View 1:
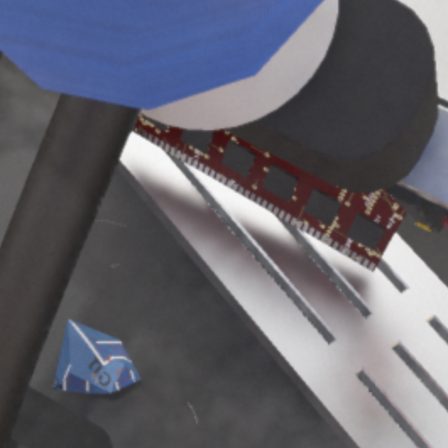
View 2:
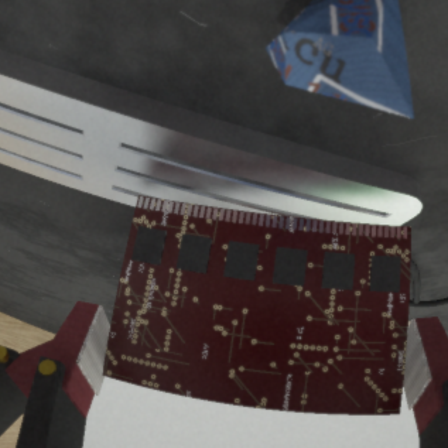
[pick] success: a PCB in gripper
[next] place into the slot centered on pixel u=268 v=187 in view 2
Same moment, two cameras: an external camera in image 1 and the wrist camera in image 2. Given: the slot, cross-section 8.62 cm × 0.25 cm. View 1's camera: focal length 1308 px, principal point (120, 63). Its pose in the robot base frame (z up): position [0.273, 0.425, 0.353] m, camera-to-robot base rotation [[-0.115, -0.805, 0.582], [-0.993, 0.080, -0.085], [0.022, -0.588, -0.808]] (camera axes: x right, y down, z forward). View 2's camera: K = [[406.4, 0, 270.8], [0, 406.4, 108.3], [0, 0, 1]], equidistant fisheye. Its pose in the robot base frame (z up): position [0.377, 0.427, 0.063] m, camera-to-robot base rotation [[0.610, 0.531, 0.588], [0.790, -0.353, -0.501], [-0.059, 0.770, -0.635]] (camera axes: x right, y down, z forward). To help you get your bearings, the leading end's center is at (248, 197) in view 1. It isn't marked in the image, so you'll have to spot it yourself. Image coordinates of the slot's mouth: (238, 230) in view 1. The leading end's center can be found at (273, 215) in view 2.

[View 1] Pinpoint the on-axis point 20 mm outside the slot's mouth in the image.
(244, 196)
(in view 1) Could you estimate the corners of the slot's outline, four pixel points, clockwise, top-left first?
(151, 135), (158, 131), (333, 334), (326, 339)
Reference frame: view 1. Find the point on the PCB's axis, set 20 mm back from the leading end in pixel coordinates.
(263, 157)
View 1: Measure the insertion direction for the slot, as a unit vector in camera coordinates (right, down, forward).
[-0.02, 0.59, 0.81]
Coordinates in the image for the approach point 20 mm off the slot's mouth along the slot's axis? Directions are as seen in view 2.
(263, 252)
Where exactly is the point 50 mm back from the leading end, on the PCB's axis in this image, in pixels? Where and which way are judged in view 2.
(251, 381)
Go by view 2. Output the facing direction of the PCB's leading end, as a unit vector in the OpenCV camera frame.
[0.12, -0.86, 0.50]
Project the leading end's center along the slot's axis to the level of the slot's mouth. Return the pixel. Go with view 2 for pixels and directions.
(274, 201)
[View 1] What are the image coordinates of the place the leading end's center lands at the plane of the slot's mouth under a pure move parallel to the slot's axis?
(246, 205)
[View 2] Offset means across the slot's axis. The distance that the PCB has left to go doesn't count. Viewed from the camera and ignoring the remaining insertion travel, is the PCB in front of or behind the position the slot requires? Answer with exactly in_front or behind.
behind
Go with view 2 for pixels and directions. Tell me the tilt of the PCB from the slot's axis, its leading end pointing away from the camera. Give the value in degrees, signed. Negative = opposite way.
-9.2
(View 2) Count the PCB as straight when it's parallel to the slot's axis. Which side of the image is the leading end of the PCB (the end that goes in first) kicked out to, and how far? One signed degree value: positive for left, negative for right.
-3.3°
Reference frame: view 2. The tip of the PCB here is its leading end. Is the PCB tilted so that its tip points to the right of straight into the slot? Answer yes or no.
yes
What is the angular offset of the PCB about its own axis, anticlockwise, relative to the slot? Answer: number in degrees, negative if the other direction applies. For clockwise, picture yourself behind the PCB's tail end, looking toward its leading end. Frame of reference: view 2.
22.4
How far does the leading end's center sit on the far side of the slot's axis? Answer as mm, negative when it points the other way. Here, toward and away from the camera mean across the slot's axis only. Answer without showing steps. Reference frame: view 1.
9.0
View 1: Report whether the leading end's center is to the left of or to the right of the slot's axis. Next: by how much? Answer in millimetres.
Right, 1.0 mm
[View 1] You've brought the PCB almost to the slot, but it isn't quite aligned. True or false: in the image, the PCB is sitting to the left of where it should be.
False
